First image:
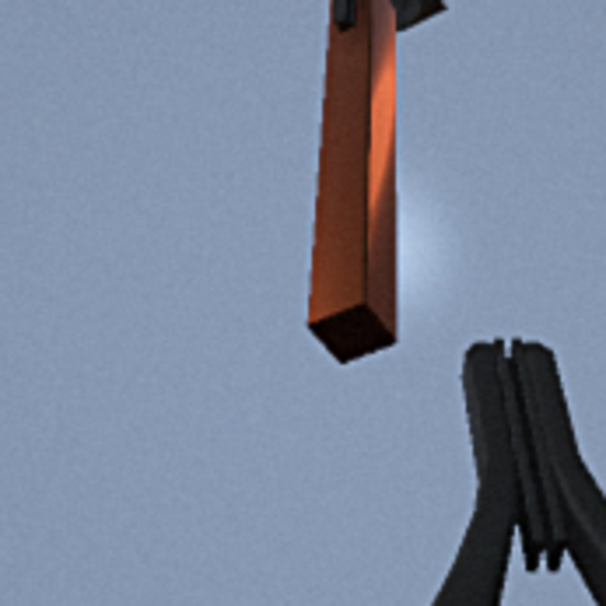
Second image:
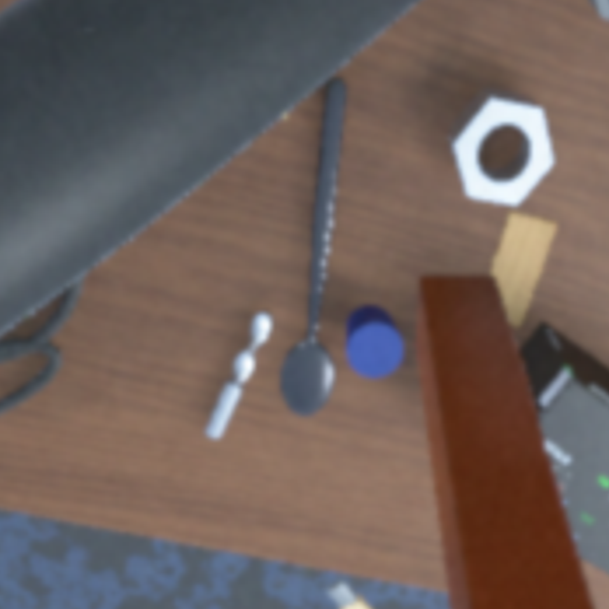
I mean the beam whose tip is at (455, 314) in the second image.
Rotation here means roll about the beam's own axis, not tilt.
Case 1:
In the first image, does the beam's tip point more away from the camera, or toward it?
toward
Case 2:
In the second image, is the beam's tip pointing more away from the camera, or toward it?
away
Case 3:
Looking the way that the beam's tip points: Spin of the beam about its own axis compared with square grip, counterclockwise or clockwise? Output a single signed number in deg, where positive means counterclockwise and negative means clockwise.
0
